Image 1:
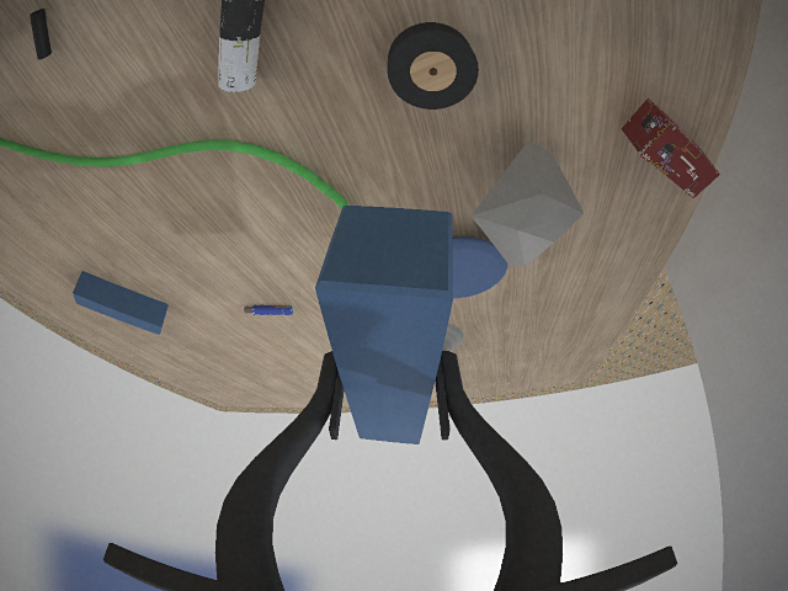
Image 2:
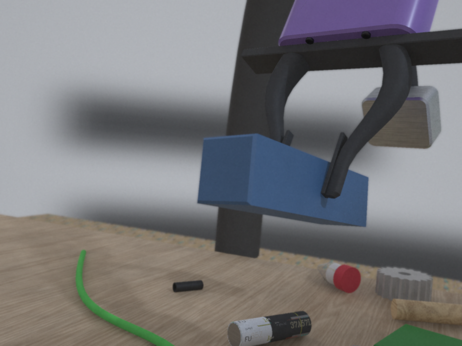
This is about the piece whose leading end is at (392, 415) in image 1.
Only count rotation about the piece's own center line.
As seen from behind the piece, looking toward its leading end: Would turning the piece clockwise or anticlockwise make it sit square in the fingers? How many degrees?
Anticlockwise, 6°
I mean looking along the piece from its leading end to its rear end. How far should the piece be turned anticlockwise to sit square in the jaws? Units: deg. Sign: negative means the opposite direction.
-6
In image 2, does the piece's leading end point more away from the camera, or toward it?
Toward
